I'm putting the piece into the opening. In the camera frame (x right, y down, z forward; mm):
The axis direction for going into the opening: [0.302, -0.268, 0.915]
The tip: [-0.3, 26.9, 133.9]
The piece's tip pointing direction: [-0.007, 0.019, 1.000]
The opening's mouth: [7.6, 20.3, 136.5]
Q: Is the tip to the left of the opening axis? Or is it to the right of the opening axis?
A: left
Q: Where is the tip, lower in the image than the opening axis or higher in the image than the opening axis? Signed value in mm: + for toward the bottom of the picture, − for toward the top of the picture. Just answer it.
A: 5.6
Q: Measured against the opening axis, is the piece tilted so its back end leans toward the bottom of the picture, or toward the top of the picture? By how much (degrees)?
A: 17° up
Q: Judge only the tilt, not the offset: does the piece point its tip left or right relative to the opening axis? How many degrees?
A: 17° left
